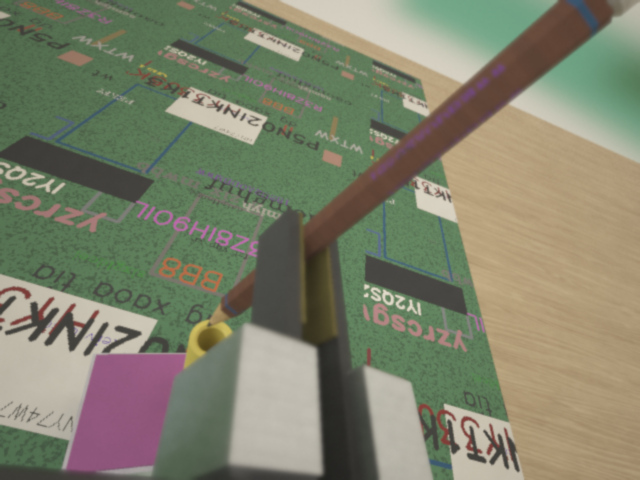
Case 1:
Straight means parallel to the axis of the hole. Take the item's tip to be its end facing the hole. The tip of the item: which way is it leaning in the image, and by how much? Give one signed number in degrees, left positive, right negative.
21°

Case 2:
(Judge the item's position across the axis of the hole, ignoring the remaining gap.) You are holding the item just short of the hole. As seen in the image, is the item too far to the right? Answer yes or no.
No

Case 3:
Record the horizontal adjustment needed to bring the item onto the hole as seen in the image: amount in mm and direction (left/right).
2.3 mm right

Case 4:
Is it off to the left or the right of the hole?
left

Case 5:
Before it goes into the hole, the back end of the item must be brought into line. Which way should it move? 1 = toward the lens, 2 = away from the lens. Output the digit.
1

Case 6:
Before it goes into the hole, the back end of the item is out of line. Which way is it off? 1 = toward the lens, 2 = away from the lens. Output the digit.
2
